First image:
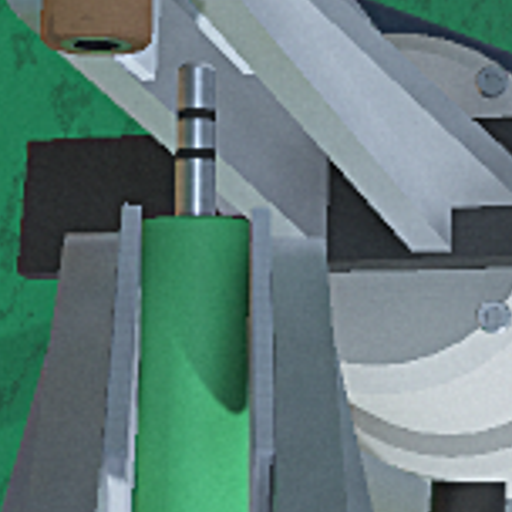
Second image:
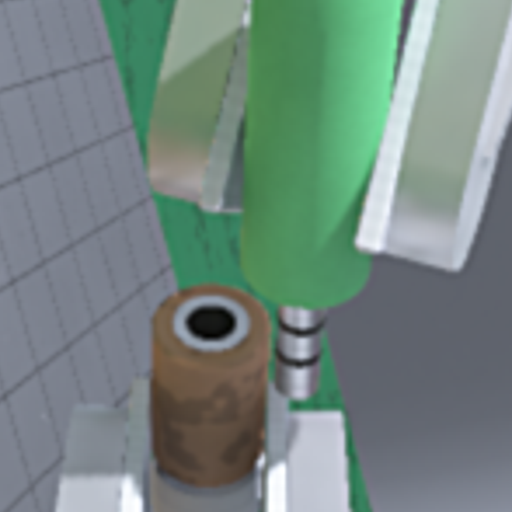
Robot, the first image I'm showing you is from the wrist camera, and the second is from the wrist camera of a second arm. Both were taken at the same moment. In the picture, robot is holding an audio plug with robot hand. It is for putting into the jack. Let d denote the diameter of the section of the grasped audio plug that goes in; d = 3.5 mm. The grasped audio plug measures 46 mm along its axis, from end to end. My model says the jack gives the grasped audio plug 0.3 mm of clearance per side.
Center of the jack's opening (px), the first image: [96, 44]
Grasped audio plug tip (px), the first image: [196, 64]
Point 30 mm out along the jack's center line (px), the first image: [85, 399]
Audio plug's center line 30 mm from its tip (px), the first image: [193, 408]
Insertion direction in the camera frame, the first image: [0.00, -0.97, 0.23]
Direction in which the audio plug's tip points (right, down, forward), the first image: [0.00, -0.98, 0.20]
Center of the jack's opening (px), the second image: [211, 323]
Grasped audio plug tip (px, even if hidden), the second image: [295, 386]
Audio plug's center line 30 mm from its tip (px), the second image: [318, 90]
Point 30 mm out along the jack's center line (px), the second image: [219, 19]
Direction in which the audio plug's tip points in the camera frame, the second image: [-0.06, 0.71, 0.70]
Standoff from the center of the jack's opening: 0.6 mm
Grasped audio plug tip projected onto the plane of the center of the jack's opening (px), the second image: [295, 391]
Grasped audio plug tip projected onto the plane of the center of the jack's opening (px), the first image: [196, 57]
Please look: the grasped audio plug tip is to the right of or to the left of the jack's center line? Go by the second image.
Right
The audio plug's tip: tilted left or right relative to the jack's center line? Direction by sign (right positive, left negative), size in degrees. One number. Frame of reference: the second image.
0
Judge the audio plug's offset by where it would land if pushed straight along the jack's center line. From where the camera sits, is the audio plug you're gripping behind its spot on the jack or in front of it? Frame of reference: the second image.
In front
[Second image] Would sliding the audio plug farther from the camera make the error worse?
No
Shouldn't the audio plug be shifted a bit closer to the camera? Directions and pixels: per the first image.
Yes
